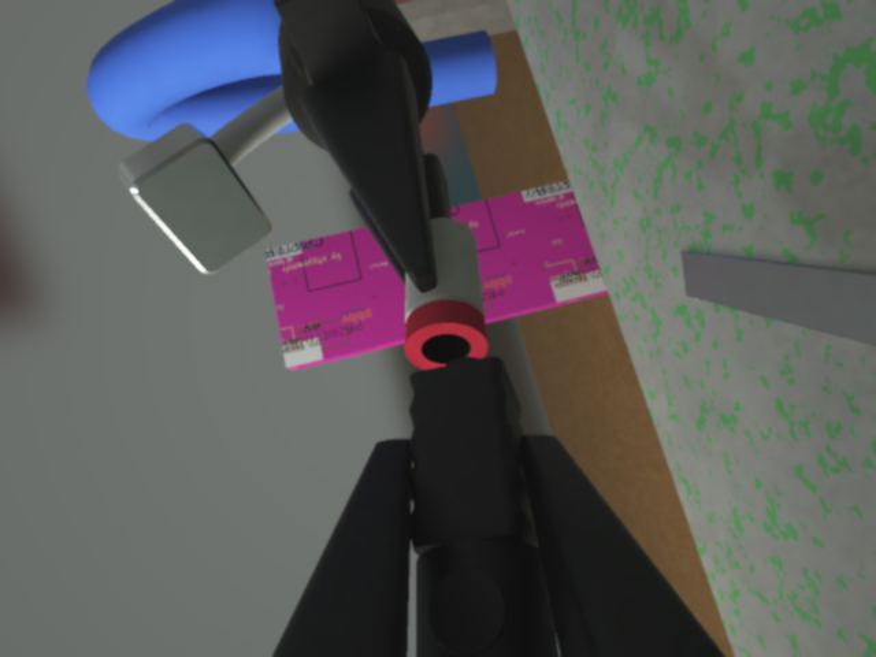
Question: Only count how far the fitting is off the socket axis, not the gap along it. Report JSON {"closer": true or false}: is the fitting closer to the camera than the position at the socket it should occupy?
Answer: {"closer": true}

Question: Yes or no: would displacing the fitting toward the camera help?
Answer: No

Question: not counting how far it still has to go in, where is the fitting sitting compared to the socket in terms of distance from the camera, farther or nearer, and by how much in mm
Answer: nearer, 6.9 mm

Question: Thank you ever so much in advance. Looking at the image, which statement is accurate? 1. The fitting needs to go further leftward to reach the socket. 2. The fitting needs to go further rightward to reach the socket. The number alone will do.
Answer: 1

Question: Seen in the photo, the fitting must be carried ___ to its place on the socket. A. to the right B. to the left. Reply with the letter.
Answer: B
